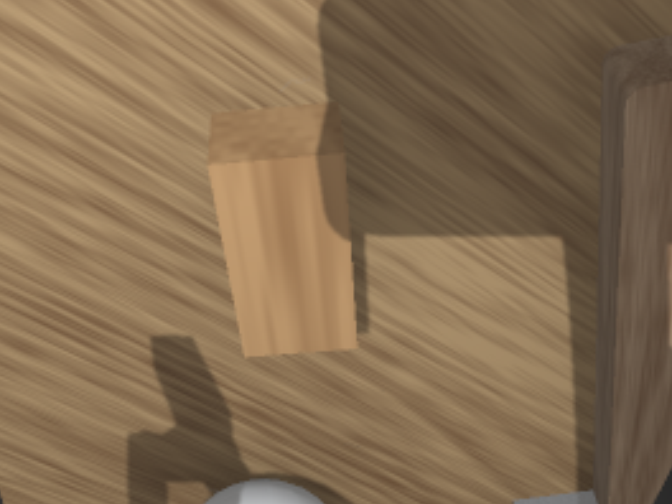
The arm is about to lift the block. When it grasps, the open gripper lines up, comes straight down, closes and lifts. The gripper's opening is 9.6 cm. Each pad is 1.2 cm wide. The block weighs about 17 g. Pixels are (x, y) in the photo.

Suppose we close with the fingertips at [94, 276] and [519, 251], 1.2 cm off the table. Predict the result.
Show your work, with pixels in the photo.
Way in: clear.
The fingers overlap it by 0.6 cm from their tips.
Width at the pads: 2.6 cm
Once gripped, the pads press on it head-on.
Weight: about 17 g
Center of mass: [288, 237], 0.6 cm horizontally from the middle of where it's gripped
The pads can hold that.
Answer: It's held firmly, and lifts cleanly.
